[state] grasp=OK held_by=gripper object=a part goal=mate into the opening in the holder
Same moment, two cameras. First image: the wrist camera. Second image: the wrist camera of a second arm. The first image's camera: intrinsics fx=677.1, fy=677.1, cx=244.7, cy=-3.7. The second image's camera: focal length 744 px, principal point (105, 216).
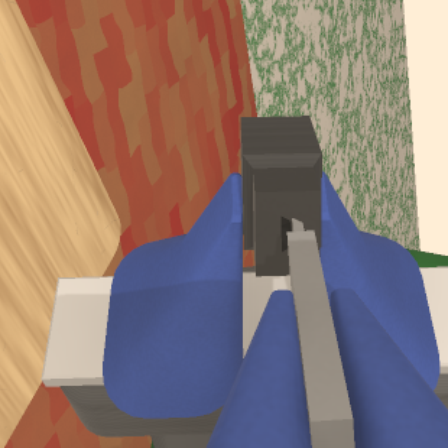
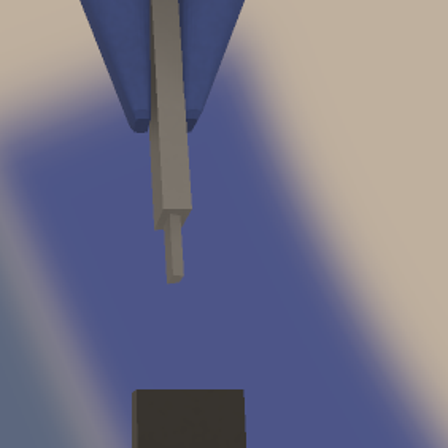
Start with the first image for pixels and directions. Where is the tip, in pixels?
(298, 234)

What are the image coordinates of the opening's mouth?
(287, 234)

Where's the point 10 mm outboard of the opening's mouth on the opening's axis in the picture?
(294, 276)

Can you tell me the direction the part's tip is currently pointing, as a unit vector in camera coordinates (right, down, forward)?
[0.00, -0.14, 0.99]

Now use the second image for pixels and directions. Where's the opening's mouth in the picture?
(182, 391)

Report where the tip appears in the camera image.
(175, 279)

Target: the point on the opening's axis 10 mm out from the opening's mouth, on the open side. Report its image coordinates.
(180, 286)

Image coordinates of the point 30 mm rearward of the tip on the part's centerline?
(161, 33)

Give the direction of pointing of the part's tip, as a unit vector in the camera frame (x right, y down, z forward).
[0.03, 0.95, -0.30]

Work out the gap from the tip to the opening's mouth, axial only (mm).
11.8 mm

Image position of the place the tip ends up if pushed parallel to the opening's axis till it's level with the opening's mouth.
(178, 392)

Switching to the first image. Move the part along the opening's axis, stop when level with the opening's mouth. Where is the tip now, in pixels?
(289, 189)

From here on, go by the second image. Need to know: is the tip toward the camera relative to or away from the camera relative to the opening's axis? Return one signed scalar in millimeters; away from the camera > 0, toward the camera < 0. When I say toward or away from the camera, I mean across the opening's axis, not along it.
+6.8

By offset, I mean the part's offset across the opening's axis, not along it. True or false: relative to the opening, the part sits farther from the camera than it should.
True

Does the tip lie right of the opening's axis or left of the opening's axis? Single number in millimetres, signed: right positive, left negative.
-0.4

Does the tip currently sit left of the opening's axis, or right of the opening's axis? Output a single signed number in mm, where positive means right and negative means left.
-0.4

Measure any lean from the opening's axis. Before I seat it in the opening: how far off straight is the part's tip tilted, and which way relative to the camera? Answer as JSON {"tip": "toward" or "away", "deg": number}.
{"tip": "toward", "deg": 3}
